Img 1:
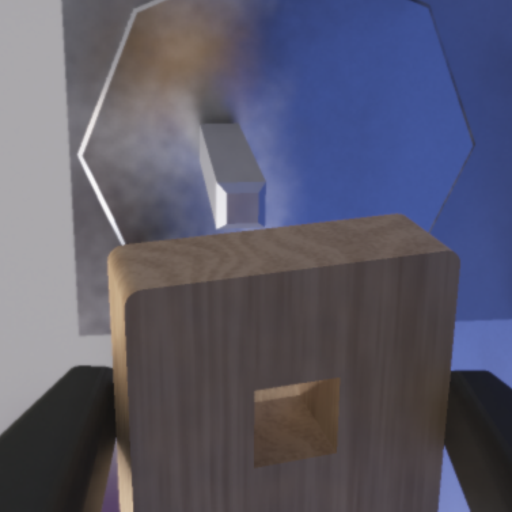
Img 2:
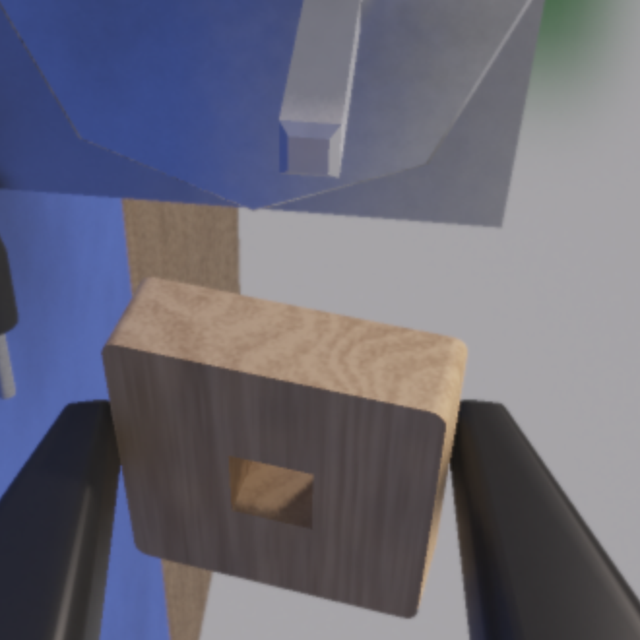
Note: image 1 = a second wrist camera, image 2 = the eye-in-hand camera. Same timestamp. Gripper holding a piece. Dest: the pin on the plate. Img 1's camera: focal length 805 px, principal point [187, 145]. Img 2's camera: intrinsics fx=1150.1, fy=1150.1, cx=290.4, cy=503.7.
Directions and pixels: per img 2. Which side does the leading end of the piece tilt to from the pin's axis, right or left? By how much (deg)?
10° right

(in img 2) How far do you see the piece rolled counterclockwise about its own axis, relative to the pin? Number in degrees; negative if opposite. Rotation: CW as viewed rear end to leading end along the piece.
1
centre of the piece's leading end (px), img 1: [262, 366]
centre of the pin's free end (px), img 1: [242, 208]
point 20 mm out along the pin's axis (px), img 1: [262, 264]
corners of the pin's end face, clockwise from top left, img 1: [226, 193], [258, 192], [258, 223], [226, 224]
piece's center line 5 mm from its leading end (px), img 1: [279, 394]
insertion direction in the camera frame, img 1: [-0.06, -0.29, 0.96]
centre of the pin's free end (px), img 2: [308, 155]
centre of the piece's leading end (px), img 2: [299, 422]
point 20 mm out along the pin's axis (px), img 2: [290, 261]
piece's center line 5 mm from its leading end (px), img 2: [284, 458]
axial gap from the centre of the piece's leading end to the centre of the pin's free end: 44 mm
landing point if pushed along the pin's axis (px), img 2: [337, 158]
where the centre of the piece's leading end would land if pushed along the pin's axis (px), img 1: [219, 208]

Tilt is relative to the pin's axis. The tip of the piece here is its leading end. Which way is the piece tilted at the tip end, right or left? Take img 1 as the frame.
Left
